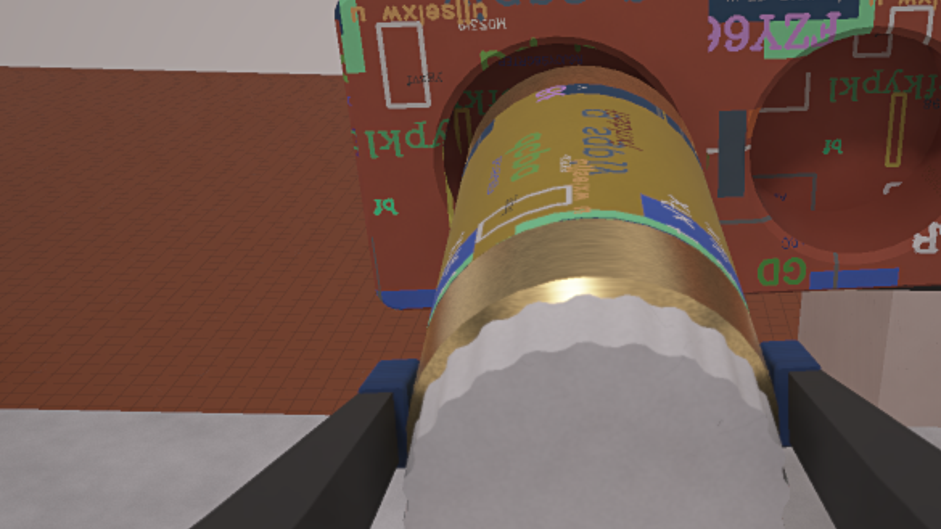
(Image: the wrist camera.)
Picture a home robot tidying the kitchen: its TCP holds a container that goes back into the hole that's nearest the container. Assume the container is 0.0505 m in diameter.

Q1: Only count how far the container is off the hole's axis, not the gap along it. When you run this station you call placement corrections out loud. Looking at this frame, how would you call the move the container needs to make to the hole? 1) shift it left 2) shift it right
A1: 1
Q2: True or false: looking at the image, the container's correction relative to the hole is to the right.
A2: False
